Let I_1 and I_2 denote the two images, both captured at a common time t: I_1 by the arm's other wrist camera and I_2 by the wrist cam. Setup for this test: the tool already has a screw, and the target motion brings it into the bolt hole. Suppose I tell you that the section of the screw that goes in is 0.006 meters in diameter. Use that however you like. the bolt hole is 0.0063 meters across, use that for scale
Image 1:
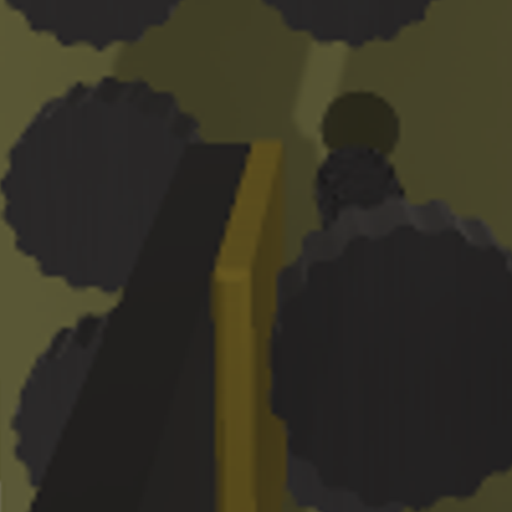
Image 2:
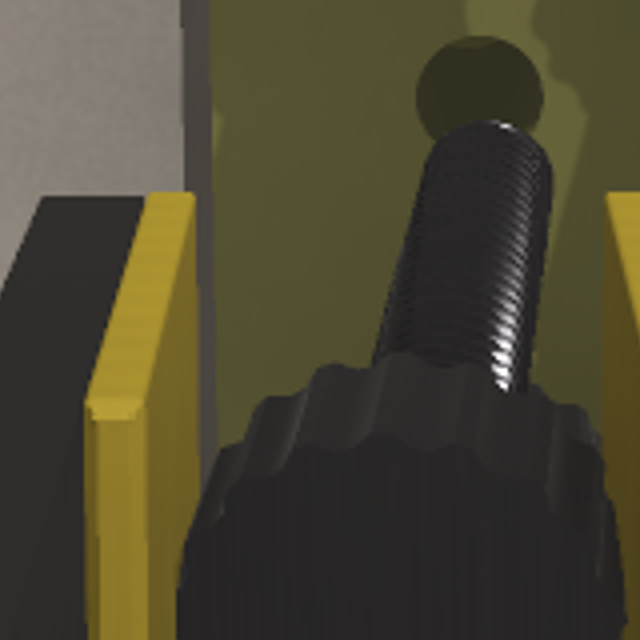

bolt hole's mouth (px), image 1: x=360, y=129
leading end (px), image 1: x=355, y=184
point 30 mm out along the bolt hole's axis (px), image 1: x=346, y=271
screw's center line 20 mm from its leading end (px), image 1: x=379, y=262
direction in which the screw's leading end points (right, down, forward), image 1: [-0.10, -0.07, 0.99]
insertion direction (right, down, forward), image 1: [0.00, -0.16, 0.99]
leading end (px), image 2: x=488, y=180
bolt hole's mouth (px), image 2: x=479, y=98
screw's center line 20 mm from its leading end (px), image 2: x=448, y=380
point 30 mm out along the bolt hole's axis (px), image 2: x=501, y=297
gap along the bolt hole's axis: 14 mm
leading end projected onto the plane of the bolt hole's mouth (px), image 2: x=479, y=100
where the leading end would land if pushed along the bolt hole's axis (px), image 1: x=360, y=127
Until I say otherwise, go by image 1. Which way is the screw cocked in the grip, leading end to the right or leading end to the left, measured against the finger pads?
left
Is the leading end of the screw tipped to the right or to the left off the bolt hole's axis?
left
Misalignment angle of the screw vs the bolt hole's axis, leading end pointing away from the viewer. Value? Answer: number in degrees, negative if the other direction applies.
6
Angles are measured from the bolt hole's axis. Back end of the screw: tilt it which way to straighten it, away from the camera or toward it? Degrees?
Away from the camera, 6°
